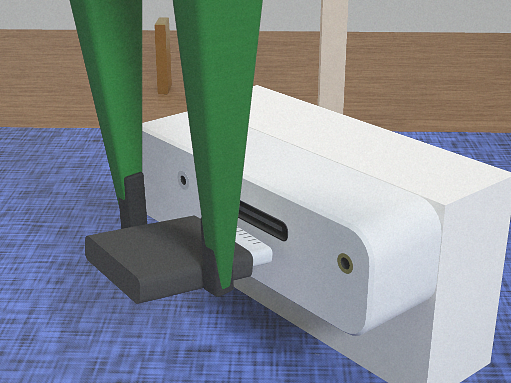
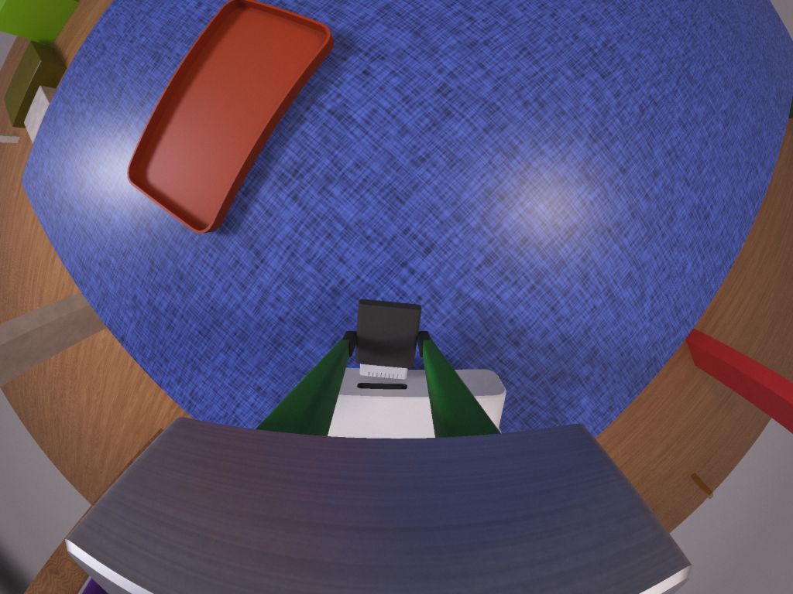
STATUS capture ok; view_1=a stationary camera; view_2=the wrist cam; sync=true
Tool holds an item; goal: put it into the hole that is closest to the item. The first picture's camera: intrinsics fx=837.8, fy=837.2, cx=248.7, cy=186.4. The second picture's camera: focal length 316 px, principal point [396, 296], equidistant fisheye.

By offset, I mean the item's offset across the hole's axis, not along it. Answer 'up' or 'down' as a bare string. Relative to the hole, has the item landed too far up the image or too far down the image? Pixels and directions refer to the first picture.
down

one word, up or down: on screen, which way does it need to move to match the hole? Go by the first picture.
up

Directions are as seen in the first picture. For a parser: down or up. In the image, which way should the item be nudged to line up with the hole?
up

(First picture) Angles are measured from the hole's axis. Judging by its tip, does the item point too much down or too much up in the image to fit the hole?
down

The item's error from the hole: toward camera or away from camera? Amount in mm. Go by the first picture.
Away from camera, 4.1 mm.
